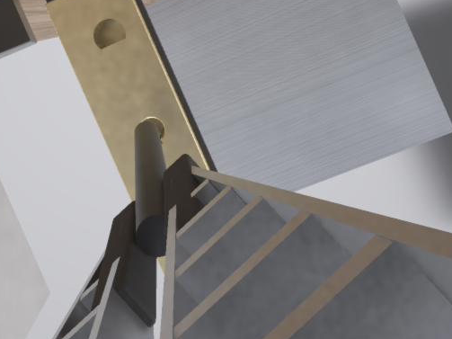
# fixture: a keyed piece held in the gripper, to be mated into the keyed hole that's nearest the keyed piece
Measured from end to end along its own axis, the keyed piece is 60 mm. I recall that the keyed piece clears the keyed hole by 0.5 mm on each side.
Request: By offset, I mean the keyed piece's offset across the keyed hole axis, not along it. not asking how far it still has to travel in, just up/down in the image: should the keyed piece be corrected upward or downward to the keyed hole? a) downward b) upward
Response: a

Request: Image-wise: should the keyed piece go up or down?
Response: Down

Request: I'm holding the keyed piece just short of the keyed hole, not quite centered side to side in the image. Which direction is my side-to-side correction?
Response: Rightward.

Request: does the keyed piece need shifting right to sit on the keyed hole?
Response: yes

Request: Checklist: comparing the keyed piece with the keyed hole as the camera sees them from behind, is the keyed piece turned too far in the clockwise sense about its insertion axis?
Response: No

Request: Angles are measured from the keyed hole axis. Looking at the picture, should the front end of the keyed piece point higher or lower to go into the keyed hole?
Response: lower

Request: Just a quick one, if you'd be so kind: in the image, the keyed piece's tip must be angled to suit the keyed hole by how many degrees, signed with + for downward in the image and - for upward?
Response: +3.1°

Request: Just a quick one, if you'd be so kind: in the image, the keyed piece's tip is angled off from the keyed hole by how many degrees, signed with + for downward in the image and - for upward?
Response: -3.1°

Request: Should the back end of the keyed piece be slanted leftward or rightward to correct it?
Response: It should be slanted leftward.

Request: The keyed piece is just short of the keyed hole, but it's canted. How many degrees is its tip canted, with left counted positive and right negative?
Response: +3.8°

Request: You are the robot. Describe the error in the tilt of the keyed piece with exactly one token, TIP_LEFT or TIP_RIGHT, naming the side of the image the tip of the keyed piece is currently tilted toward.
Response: TIP_LEFT
